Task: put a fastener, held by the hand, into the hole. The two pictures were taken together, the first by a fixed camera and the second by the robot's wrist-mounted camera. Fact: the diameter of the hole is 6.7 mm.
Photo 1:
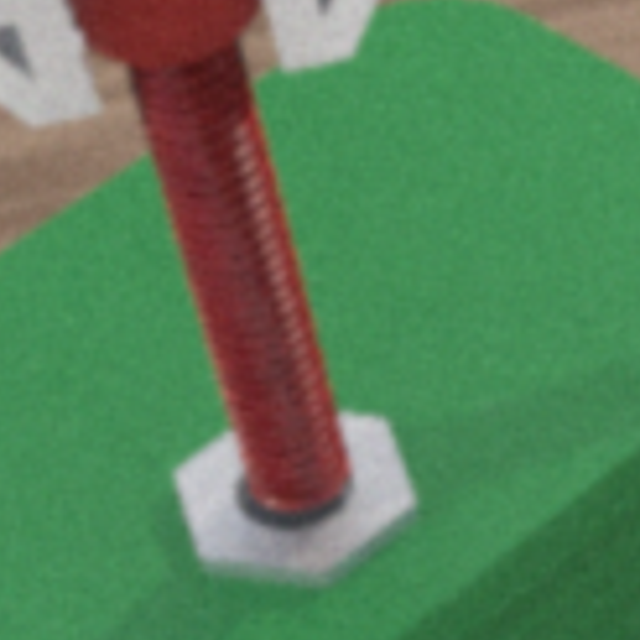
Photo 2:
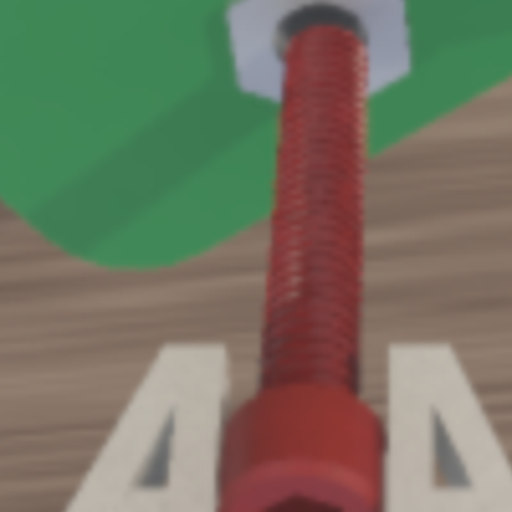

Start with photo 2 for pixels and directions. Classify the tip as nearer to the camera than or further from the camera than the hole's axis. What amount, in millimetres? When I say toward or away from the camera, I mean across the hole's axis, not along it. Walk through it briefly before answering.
Photo 2: tip at (326, 56), hole at (320, 41)
Photo 1: tip at (300, 475), hole at (294, 486)
Let g be the gap along the axis, d the offset away from photo 2's camera, and s the offset to the right in photo 2
s ≈ 0.4 mm
In photo 2 it looks 1.1 mm out along the axis: 0.63 g + 0.77 d = 1.1
In photo 1 it looks 0.6 mm out along the axis: 0.71 g - 0.7 d + 0.01 s = 0.6
Solving: g = 1.2 mm, d = 0.4 mm
So: 0.4 mm further
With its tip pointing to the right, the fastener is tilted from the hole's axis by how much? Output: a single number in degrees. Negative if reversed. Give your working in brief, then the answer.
Tip at (326, 56)
30 mm back along its center line: (308, 392)
If it were straight, that would be at (338, 394)
The difference has a component of 30.1 px to the left
At about 17.41 px/mm, that's 30.1 / 17.41 = 1.7 mm
Its rear end leans asin(1.7 / 30) = 3° that way, so its tip points to the right
So: 3
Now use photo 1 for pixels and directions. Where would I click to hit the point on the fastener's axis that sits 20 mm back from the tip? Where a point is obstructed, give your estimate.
(226, 209)
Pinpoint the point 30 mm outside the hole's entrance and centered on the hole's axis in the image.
(214, 72)
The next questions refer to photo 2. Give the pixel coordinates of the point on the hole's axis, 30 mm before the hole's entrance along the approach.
(330, 372)
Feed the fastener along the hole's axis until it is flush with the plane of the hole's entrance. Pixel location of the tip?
(326, 45)
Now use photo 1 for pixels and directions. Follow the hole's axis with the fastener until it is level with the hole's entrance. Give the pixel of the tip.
(302, 490)
